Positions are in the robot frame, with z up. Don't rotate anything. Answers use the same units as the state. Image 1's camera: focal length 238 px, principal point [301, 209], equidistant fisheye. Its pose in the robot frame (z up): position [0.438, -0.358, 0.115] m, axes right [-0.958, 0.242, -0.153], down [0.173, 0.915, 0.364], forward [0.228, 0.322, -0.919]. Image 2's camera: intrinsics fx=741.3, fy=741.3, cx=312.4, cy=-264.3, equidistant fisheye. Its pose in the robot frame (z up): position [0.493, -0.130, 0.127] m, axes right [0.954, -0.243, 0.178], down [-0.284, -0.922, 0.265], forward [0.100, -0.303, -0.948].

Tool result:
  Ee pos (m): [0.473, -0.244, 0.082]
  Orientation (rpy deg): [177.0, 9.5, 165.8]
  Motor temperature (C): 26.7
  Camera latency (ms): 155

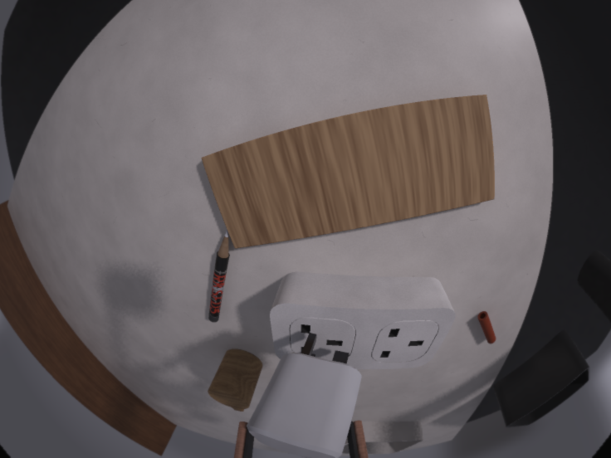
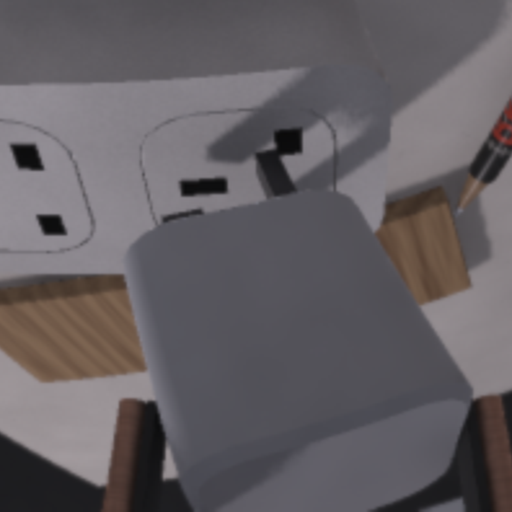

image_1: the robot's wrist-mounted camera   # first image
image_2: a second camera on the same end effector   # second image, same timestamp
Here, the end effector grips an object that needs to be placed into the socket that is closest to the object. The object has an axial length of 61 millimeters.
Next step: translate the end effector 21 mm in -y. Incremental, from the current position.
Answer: [0.000, -0.021, 0.000]
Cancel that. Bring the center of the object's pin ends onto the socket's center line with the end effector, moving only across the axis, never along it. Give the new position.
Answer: [0.478, -0.245, 0.082]
